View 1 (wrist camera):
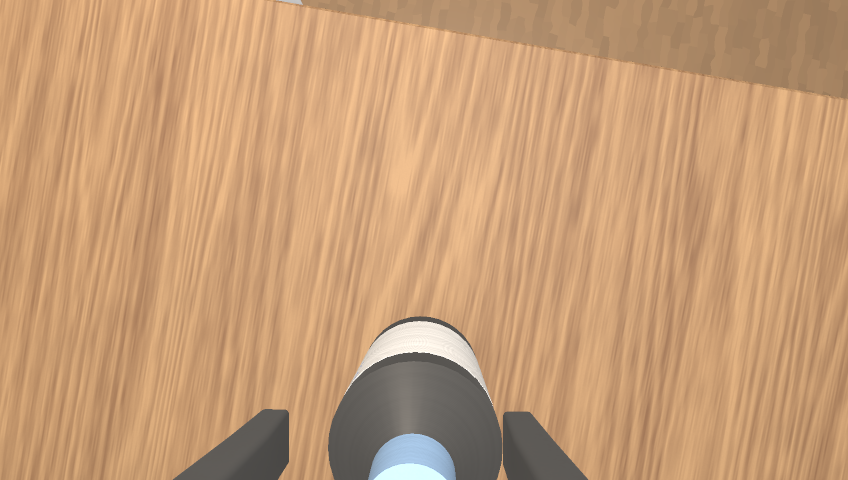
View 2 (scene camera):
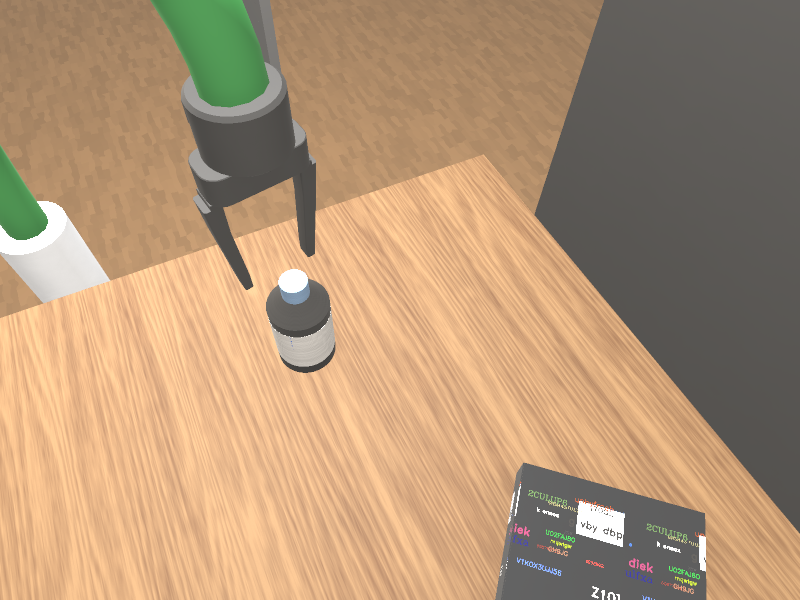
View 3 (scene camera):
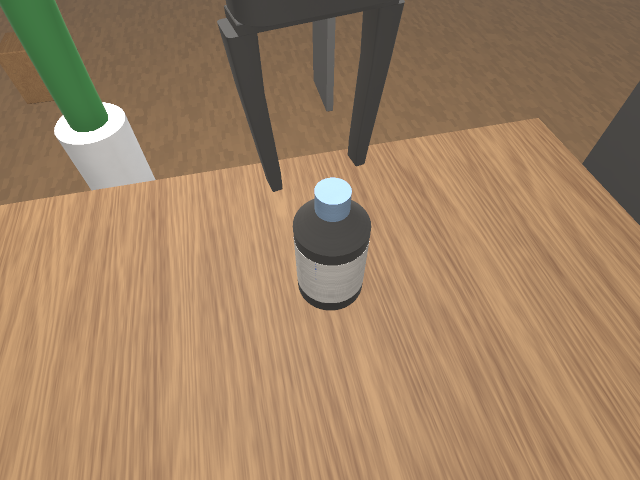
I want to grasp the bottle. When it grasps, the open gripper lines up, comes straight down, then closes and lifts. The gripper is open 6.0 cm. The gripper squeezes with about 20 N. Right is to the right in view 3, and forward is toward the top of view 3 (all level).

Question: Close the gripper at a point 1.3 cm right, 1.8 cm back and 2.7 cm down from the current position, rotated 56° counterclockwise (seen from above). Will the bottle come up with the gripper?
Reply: Yes.
